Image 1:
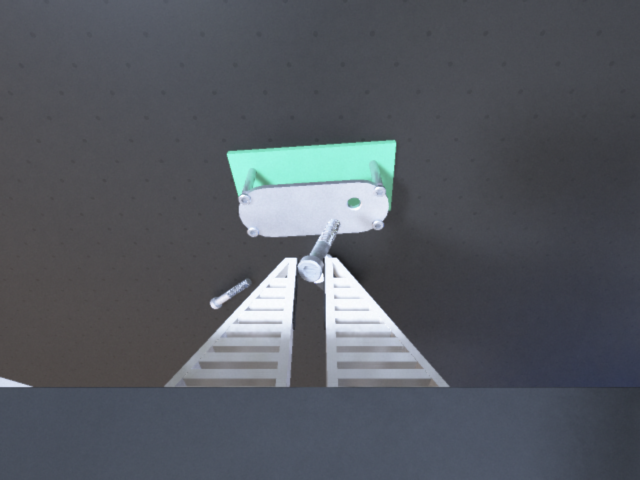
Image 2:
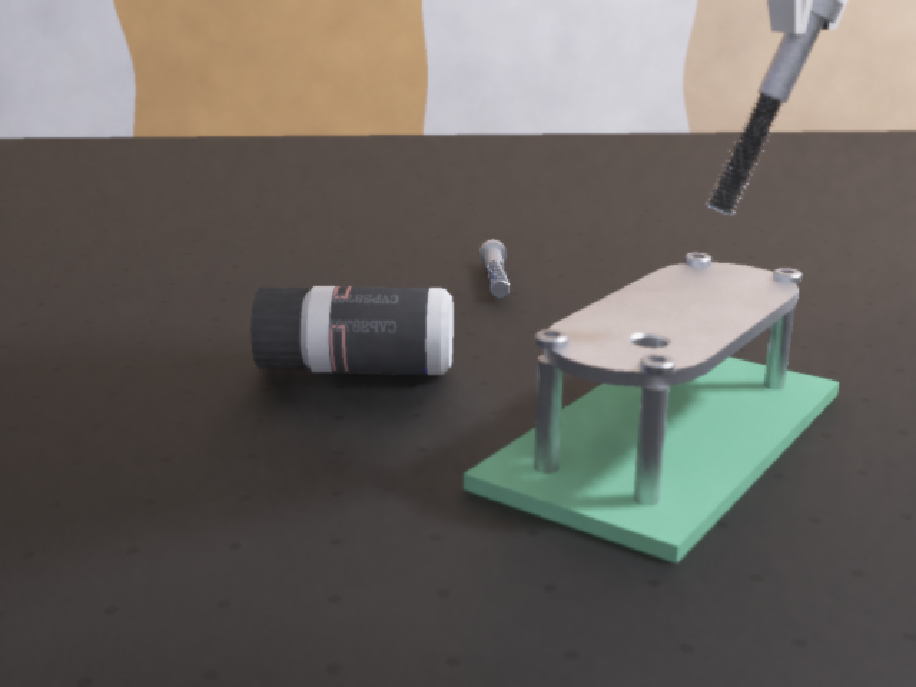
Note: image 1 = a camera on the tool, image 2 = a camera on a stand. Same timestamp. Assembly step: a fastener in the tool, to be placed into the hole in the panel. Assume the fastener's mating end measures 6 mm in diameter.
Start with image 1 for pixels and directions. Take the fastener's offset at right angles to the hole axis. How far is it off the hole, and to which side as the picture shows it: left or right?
11 mm to the left
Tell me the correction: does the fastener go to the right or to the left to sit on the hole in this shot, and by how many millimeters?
To the right, 11 millimeters
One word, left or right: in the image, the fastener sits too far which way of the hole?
left
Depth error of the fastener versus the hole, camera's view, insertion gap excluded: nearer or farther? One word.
nearer
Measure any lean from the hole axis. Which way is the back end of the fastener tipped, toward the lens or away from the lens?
Toward the lens
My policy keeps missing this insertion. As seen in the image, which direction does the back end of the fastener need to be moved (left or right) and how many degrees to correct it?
Right, 12.7 degrees
